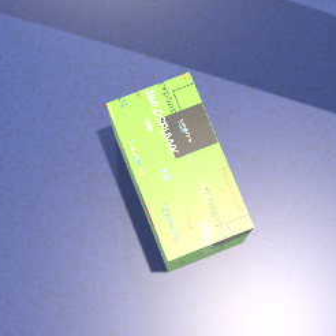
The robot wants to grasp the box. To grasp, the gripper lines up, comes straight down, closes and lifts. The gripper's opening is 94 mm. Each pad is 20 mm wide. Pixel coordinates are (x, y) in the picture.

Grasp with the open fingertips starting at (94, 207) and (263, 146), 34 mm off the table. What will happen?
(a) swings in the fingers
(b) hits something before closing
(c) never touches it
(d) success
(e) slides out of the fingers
d
